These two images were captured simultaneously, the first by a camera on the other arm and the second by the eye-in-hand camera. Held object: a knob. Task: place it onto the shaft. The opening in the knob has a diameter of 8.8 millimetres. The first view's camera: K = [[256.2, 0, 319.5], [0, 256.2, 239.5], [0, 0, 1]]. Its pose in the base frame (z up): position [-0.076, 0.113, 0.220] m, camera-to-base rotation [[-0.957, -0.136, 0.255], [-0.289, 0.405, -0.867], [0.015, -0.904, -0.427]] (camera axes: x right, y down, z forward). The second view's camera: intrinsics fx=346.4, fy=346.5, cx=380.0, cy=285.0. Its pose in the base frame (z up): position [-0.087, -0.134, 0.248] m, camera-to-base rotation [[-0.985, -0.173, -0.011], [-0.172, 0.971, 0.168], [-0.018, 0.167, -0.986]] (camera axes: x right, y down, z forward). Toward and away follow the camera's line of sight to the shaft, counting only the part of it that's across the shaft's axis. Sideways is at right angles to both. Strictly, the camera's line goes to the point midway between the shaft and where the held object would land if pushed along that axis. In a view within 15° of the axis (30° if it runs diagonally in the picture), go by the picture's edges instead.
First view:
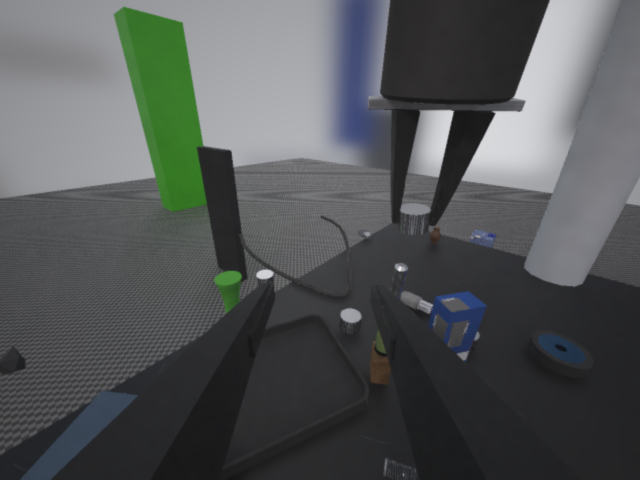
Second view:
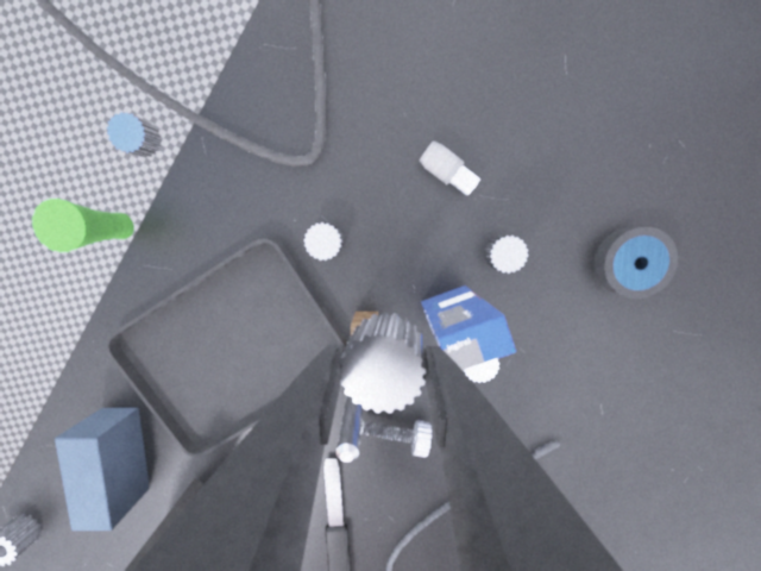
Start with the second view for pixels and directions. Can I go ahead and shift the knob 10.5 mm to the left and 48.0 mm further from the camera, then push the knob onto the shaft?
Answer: Not yet. Swing the knob's back end 6° to the right and 3° further from the camera, pivoting on its leading end. Then make that move, and guide it straight on.
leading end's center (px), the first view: (412, 228)
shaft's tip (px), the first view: (401, 265)
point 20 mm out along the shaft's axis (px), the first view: (407, 240)
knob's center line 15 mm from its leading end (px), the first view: (414, 211)
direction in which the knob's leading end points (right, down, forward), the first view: [0.09, 0.87, 0.49]
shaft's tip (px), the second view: (346, 457)
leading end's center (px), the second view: (386, 347)
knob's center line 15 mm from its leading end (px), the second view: (382, 370)
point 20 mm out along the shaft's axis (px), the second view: (339, 506)
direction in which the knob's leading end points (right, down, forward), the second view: [0.11, -0.25, 0.96]
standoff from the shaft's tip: 2.1 mm
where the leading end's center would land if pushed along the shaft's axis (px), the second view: (386, 344)
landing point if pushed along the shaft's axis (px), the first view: (412, 230)
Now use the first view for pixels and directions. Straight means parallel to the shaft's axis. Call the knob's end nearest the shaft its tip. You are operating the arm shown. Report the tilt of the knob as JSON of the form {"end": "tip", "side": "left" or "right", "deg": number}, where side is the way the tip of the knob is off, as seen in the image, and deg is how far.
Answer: {"end": "tip", "side": "right", "deg": 6}
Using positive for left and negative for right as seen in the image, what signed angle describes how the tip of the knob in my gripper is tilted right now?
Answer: -6°
